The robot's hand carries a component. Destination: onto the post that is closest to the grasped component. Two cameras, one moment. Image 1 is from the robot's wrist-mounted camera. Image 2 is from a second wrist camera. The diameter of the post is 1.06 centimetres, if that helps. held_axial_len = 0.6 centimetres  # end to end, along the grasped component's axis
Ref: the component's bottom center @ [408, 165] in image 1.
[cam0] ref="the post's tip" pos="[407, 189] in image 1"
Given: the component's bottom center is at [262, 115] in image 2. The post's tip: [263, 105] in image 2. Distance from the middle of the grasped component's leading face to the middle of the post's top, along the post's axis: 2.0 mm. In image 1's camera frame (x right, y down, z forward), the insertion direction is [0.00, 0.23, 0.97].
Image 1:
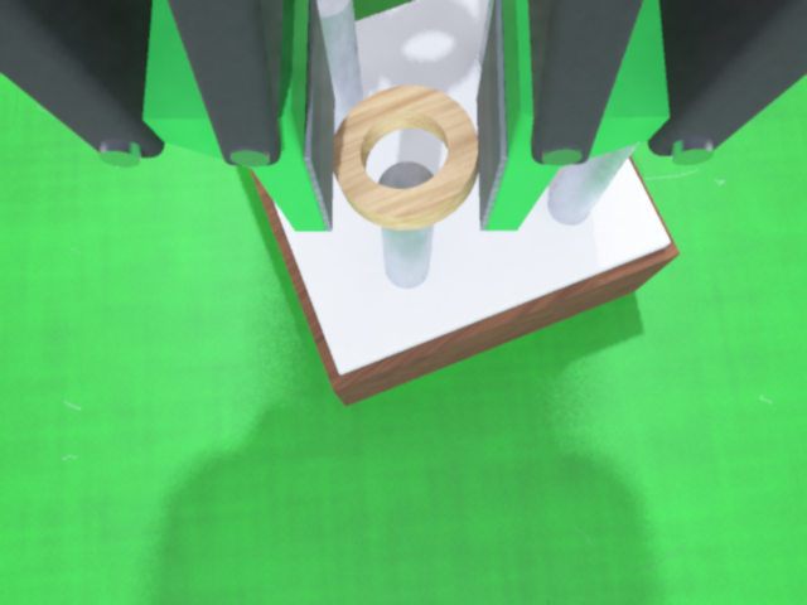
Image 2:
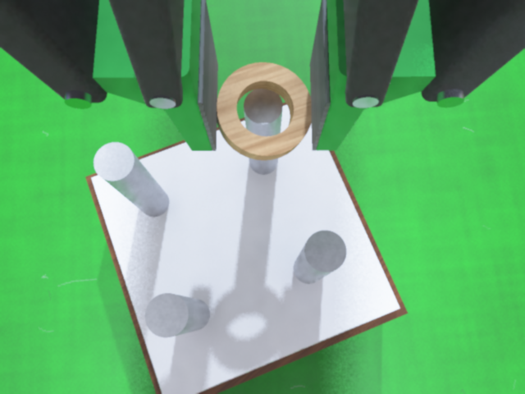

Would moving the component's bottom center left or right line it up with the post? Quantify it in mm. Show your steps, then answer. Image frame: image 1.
Bottom at [408, 165], post at [407, 189]
Gap along the axis ≈ 2.0 mm
Pushed straight on, it lands at [408, 170]
Its miss has a component of 0.7 px right
Scale that way ≈ 5.77 px/mm
Offset = 0.7 / 5.77 = 0.1 mm
So: 0.1 mm left

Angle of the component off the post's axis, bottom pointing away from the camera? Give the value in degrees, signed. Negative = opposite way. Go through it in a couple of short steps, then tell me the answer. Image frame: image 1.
If it were straight, the component would be seen about 24° from end-on
It's seen about 29° from end-on
Its back end leans 29 - 24 = 5° away from the camera, so its bottom points towards the camera
So: -5
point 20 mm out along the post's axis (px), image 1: [407, 138]
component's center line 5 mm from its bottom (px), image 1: [404, 151]
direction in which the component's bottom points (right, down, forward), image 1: [0.13, 0.31, 0.94]
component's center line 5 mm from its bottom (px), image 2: [265, 109]
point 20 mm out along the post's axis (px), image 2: [262, 69]
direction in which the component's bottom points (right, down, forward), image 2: [-0.13, 0.15, 0.98]
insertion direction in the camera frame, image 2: [0.00, 0.23, 0.97]
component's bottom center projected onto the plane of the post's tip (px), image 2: [262, 118]

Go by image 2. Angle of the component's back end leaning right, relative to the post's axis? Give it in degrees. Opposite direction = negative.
7

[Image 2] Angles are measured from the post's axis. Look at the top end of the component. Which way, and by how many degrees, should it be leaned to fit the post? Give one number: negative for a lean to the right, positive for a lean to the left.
+7°
